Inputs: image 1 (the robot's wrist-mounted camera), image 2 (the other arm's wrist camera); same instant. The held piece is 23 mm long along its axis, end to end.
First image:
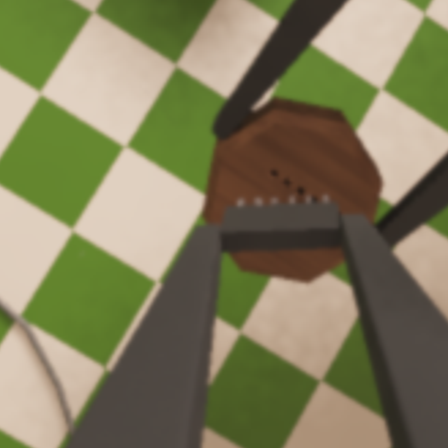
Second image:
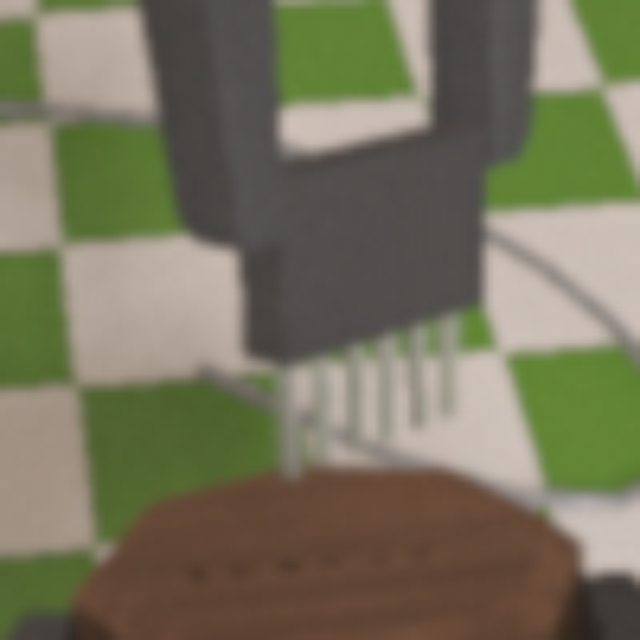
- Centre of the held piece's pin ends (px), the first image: (283, 199)
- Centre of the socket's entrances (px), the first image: (307, 195)
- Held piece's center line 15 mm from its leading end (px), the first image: (281, 224)
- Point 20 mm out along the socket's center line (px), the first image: (310, 227)
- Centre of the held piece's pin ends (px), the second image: (372, 444)
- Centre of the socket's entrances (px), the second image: (309, 561)
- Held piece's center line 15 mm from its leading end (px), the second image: (367, 253)
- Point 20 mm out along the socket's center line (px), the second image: (294, 314)
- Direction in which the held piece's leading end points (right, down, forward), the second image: [0.04, 0.93, 0.36]
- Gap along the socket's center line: 8.6 mm
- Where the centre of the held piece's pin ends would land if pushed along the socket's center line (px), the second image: (377, 548)
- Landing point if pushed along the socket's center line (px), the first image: (283, 186)

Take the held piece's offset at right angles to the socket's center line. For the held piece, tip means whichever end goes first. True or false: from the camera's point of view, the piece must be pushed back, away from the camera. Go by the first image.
True

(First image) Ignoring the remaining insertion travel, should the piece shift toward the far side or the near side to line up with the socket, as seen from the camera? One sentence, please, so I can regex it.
It should shift toward the far side.

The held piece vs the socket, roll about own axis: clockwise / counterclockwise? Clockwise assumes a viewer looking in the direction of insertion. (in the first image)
Counterclockwise

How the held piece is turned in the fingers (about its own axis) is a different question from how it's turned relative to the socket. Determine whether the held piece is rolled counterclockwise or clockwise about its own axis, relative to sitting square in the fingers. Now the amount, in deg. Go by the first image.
Clockwise, 1°

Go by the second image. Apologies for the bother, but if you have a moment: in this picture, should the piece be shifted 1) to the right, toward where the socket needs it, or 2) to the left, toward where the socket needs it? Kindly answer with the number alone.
2

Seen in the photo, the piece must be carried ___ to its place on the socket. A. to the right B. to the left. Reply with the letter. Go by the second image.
B
